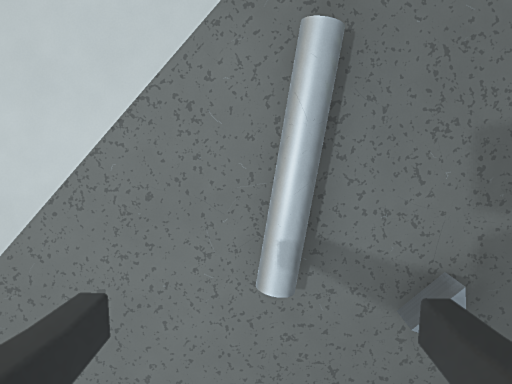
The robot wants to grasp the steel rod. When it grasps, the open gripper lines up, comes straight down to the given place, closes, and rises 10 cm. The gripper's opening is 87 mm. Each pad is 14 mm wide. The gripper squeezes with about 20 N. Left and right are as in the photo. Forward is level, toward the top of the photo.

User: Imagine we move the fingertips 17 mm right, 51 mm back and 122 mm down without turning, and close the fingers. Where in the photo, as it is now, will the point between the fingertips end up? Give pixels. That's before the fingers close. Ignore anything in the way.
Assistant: (289, 297)

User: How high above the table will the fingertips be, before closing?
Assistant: 19 mm

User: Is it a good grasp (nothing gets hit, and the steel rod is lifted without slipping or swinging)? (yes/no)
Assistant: no

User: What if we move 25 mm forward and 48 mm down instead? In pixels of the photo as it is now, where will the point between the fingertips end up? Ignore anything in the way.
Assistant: (263, 201)

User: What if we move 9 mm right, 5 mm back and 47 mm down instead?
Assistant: (284, 273)

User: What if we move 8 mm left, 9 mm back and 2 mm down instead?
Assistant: (235, 343)
